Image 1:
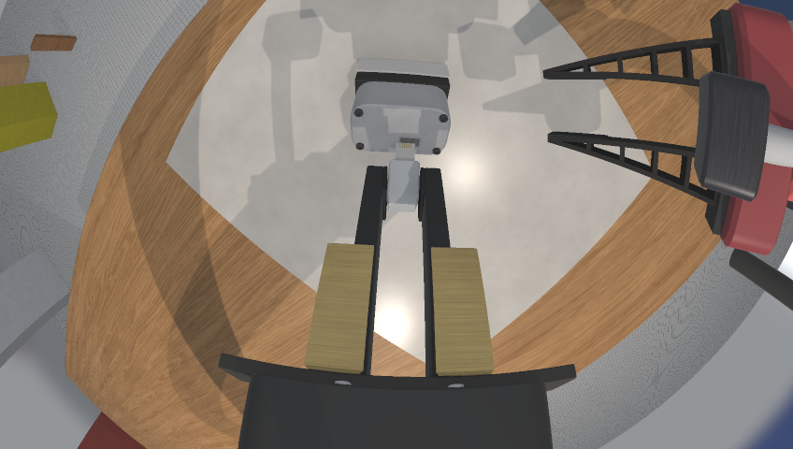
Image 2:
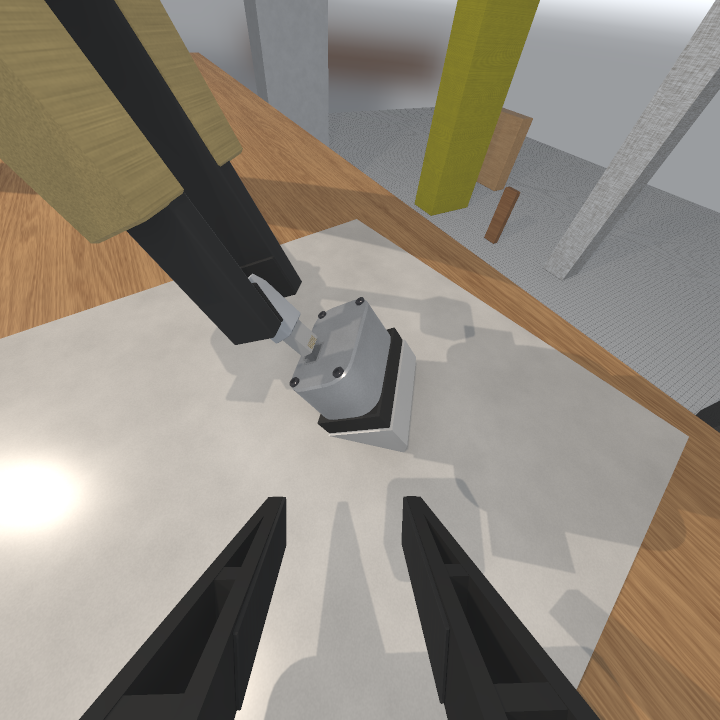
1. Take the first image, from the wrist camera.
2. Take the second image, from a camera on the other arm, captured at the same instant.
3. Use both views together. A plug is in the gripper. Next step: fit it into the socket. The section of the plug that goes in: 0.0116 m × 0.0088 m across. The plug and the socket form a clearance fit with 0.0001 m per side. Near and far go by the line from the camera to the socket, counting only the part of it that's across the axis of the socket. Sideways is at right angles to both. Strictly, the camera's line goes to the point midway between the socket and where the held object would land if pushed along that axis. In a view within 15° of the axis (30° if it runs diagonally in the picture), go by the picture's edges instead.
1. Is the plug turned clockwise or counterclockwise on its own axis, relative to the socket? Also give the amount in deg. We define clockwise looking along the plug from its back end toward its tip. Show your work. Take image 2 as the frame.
Across its tip, its midline runs from (307, 355) to (313, 339)
Matched to the socket, that would run from (307, 355) to (314, 339)
So it's rolled about 2° counterclockwise
So: counterclockwise, 2°

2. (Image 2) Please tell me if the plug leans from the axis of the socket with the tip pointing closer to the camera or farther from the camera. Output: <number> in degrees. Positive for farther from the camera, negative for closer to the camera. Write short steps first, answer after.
If it were straight, the plug would be seen about 61° from end-on
It's seen about 69° from end-on
Its back end leans 69 - 61 = 8° farther from the camera, so its tip points closer to the camera
So: -8

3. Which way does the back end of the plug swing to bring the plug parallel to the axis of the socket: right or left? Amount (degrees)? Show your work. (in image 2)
Tip at (310, 347)
10 mm back along its center line: (296, 334)
If it were straight, that would be at (298, 334)
The difference has a component of 1.8 px left
At about 2.01 px/mm, that's 1.8 / 2.01 = 0.9 mm
Its back end leans asin(0.9 / 10) = 5° that way, so its tip points right
So: right, 5°

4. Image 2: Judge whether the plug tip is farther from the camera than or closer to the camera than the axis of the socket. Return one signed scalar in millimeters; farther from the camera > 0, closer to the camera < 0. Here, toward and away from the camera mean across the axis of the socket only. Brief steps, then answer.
Image 2: tip at (310, 347), socket at (314, 353)
Image 1: tip at (405, 146), socket at (409, 142)
Let g be the gap along the axis, d the offset away from image 2's camera, and s the offset to the right in image 2
s ≈ 0.9 mm
In image 2 it looks 3.4 mm out along the axis: 0.87 g + 0.5 d = 3.4
In image 1 it looks -2.6 mm across the axis (right is positive): -0.76 d - 0.66 s = -2.6
Solving: g = 2.4 mm, d = 2.6 mm
So: 2.6

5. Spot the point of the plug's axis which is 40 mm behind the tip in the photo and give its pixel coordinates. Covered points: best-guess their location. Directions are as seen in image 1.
(402, 202)

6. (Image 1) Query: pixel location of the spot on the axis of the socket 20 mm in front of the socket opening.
(409, 164)

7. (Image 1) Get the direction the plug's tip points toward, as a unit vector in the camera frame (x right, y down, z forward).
[0.06, -0.90, 0.43]

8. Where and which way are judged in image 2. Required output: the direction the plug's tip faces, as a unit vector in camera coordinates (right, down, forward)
[0.63, 0.60, 0.50]

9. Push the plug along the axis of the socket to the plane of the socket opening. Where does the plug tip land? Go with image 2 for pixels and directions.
(313, 350)

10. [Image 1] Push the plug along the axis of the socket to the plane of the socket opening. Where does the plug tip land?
(405, 143)
